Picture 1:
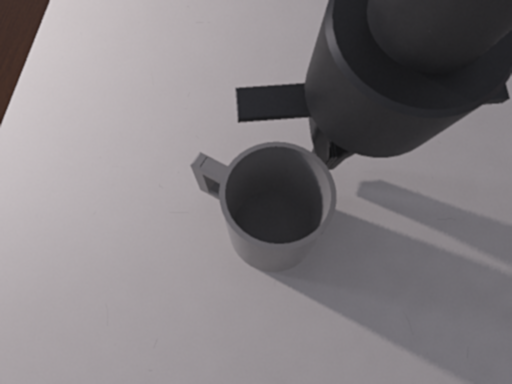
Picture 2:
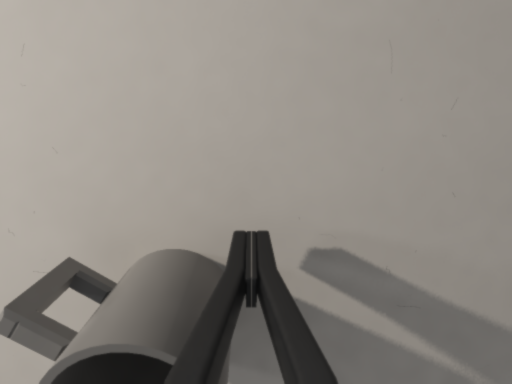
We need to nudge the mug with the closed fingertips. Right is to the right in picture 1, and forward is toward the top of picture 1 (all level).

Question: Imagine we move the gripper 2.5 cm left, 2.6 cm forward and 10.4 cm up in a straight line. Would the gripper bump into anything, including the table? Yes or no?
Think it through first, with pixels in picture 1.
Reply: Path of the gripper's tip: [322, 160] to [308, 32]
Height above the table: 2.1 cm to 12.4 cm
Nothing is in the way.
Answer: No
